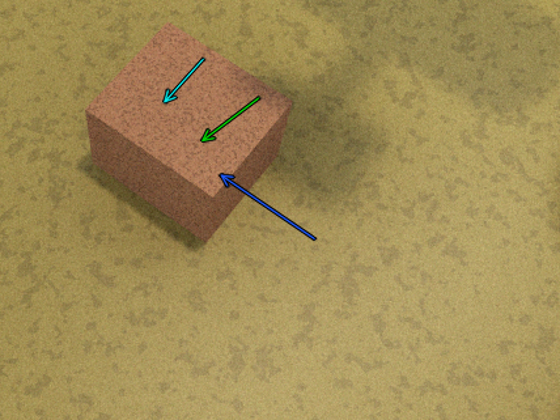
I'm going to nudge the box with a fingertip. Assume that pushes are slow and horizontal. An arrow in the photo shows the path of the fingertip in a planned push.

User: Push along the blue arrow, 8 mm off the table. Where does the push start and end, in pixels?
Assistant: From (314, 238) to (221, 175)

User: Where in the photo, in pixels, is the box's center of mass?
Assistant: (187, 133)

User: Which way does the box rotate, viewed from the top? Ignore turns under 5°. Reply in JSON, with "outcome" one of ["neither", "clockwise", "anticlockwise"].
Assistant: {"outcome": "neither"}
